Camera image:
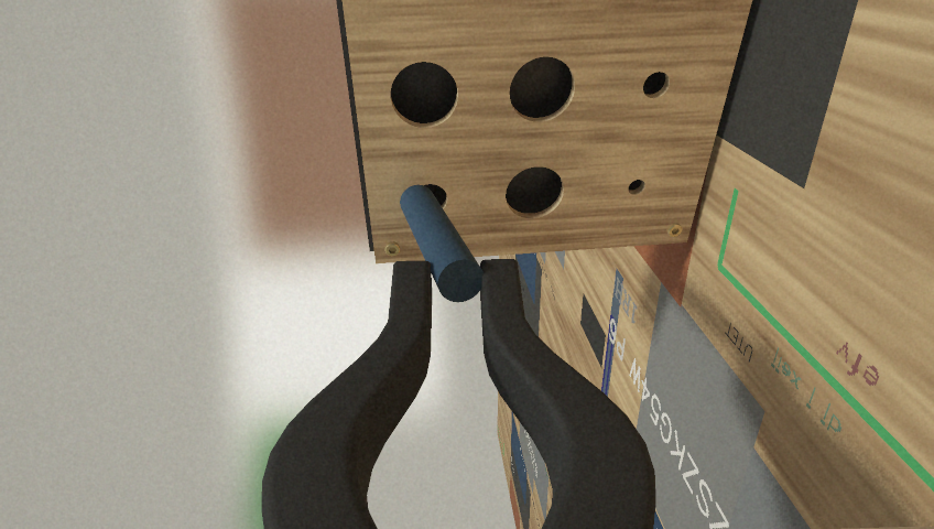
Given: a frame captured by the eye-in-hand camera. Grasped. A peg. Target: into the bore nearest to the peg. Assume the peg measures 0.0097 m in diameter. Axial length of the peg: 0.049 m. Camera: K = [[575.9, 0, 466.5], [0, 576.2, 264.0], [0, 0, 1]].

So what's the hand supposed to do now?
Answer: Swing the peg's back end 9.2° left and 10.4° away from the camera, pivoting on its leading end. Move the peg 3.6 mm right and 1.2 mm away from the camera. Then guide it straight in.
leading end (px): (417, 201)
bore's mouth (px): (429, 199)
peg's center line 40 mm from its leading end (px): (450, 262)
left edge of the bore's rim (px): (412, 201)
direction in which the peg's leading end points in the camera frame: [-0.26, -0.42, 0.87]
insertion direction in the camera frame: [-0.11, -0.60, 0.79]
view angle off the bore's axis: 30.5°
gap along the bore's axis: 2.4 mm
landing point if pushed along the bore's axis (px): (417, 197)
